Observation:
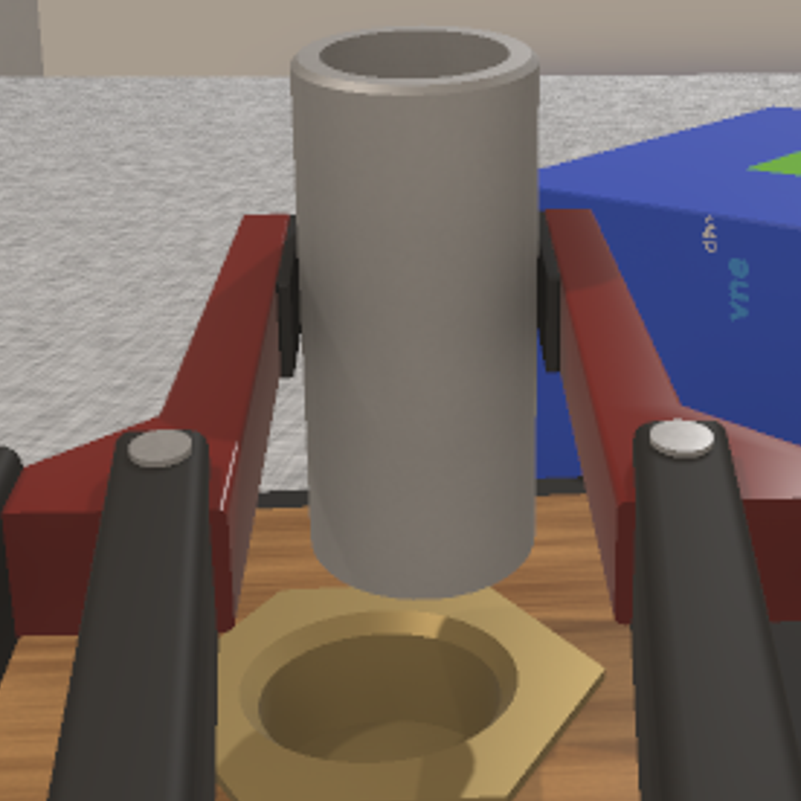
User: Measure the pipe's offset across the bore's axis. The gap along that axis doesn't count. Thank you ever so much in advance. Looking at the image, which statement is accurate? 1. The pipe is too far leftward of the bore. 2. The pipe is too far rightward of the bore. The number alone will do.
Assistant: 2

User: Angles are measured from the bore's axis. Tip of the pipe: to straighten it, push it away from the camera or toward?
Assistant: Toward

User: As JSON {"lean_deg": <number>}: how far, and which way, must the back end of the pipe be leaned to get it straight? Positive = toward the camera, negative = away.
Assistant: {"lean_deg": -8.0}

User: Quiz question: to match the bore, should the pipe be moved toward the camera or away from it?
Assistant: Toward it

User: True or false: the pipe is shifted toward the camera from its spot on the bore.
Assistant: False

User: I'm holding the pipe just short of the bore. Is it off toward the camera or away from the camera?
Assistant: It's off away from the camera.
